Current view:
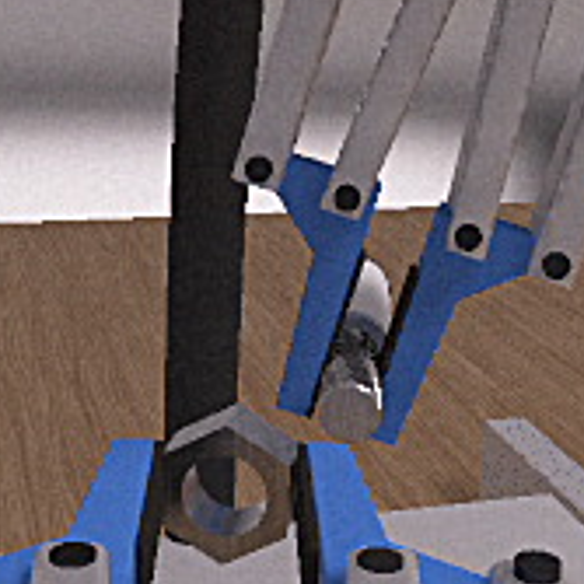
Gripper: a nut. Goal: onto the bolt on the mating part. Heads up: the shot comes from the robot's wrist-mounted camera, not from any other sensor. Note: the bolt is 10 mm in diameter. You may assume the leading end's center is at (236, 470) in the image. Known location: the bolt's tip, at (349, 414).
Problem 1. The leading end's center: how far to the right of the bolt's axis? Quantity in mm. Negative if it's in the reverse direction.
-14.3

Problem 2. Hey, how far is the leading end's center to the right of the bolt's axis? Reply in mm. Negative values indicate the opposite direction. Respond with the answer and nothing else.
-14.3

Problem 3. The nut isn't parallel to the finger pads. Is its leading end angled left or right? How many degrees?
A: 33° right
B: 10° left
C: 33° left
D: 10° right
D

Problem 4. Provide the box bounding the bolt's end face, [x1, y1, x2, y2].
[318, 384, 380, 444]

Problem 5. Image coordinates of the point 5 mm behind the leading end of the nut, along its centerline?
(229, 485)

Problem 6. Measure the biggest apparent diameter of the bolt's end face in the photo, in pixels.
62

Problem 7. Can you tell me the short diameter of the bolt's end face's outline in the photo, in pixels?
60

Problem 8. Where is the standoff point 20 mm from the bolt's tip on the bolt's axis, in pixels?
(347, 458)

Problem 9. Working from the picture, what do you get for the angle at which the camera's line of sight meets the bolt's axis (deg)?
17

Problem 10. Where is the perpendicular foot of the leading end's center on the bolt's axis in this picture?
(346, 482)

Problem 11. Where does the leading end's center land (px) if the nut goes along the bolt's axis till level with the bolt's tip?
(256, 403)
